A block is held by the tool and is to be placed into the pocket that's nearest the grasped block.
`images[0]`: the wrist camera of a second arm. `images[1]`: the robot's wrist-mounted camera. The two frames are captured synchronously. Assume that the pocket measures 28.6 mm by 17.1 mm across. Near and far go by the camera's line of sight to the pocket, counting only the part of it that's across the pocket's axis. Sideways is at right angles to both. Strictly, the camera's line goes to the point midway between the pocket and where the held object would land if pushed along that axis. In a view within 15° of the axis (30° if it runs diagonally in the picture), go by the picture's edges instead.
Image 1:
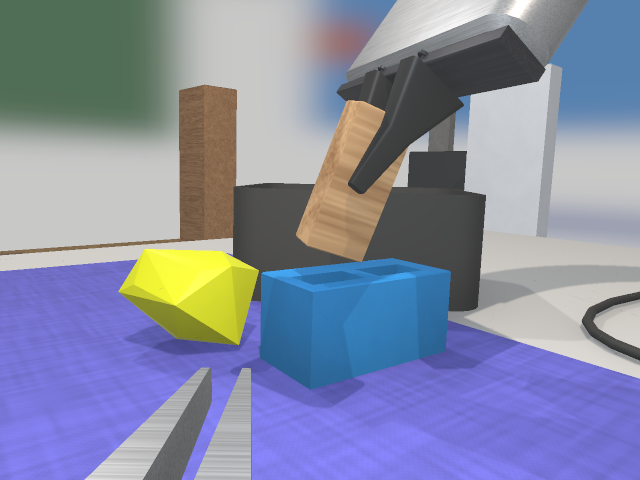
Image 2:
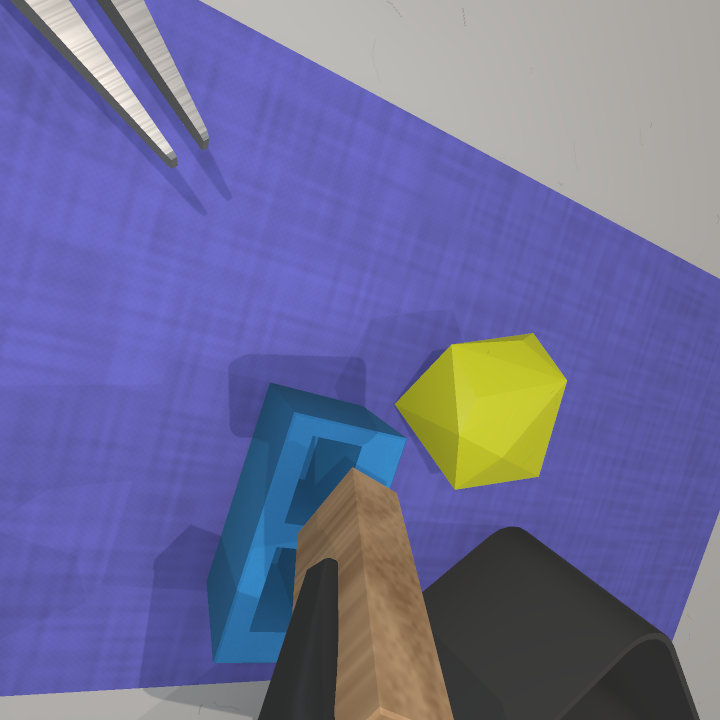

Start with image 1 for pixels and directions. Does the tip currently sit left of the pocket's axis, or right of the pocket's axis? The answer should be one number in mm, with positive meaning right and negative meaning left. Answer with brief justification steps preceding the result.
Tip at (328, 249), pocket at (328, 277)
Gap along the axis ≈ 11.5 mm
Pushed straight in, it lands at (327, 274)
Its miss has a component of 1.5 px left
Scale that way ≈ 2.26 px/mm
Offset = 1.5 / 2.26 = 0.7 mm
Final answer: -0.7
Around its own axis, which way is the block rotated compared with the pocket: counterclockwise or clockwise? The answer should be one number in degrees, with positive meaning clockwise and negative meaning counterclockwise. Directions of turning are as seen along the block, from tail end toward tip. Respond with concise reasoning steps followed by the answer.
Across its tip, its midline runs from (301, 241) to (352, 257)
Matched to the pocket, that would run from (305, 243) to (349, 254)
So it's rolled about 15° clockwise
Final answer: 15
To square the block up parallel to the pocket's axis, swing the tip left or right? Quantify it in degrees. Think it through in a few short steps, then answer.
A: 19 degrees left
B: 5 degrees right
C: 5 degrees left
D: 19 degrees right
Tip at (328, 249)
50 mm back along its center line: (370, 142)
If it were straight, that would be at (331, 135)
The difference has a component of 38.5 px right
At about 2.32 px/mm, that's 38.5 / 2.32 = 16.6 mm
Its tail end leans asin(16.6 / 50) = 19° that way, so its tip points left
Final answer: D
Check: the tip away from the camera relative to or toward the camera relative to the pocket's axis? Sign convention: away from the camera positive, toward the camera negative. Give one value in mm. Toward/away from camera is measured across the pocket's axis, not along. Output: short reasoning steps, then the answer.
Image 1: tip at (328, 249), pocket at (328, 277)
Image 2: tip at (346, 512), pocket at (323, 484)
Let g be the gap along the axis, d the offset away from image 1's camera, and s the offset to the right in image 1
s ≈ -0.6 mm
In image 1 it looks 12.3 mm out along the axis: 0.98 g + 0.21 d = 12.3
In image 2 it looks 10.4 mm out along the axis: 0.51 g + 0.86 d + 0.05 s = 10.4
Solving: g = 11.4 mm, d = 5.4 mm
Final answer: 5.4
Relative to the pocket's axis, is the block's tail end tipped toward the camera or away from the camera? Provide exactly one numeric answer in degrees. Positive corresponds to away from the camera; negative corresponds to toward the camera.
-1
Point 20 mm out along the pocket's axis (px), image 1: (330, 232)
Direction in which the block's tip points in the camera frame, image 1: [-0.36, 0.92, 0.14]
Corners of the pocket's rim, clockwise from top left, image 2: (312, 435), (362, 446), (334, 529), (284, 523)
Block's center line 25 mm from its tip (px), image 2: (352, 581)
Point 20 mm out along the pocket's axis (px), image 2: (345, 515)
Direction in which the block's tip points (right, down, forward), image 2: [-0.08, -0.35, 0.93]
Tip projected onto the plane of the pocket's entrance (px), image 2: (334, 494)
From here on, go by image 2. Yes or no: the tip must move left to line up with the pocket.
Yes
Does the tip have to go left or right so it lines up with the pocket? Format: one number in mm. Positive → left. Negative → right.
0.9
